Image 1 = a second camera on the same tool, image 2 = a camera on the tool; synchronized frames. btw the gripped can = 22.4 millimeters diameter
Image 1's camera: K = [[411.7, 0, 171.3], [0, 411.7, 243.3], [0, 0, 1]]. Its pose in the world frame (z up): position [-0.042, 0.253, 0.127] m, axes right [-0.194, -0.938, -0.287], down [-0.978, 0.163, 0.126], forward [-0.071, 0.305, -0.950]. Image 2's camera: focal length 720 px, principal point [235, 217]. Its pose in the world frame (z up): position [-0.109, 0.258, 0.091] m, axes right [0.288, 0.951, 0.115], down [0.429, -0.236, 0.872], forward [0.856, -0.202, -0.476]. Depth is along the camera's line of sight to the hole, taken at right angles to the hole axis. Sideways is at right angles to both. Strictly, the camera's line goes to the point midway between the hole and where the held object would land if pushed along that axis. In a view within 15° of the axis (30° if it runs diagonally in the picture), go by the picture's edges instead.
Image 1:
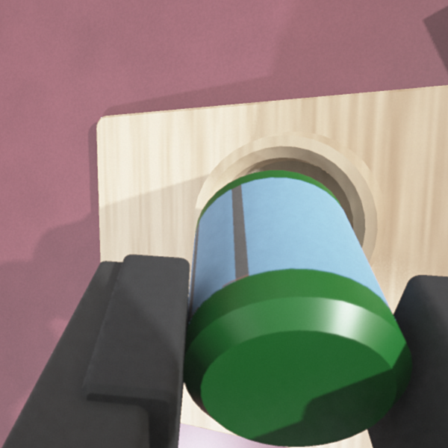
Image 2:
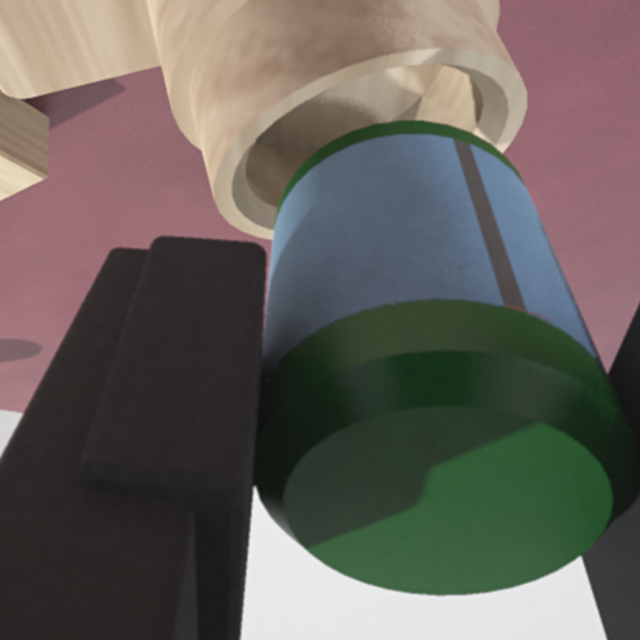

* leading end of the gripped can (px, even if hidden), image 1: [267, 230]
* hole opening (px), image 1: [277, 227]
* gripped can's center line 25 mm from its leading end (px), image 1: [288, 357]
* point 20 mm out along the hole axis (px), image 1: [253, 240]
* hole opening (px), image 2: [369, 161]
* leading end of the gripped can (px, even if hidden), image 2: [397, 219]
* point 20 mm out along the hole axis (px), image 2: [444, 357]
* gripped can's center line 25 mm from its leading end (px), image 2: [431, 444]
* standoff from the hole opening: 6.7 mm
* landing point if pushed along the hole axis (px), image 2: [374, 160]
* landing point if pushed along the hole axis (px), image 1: [274, 227]
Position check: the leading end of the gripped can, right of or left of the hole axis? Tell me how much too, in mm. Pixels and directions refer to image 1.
left, 0.6 mm
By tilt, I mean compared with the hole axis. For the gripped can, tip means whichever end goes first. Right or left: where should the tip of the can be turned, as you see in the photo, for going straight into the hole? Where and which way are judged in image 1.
right
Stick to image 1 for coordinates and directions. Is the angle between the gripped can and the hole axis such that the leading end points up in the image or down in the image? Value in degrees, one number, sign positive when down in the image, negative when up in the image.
-27
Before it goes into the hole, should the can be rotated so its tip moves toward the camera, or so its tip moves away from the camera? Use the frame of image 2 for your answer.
It should be rotated so its tip moves toward the camera.
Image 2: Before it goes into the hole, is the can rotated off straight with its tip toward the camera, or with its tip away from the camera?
It's rotated with its tip away from the camera.
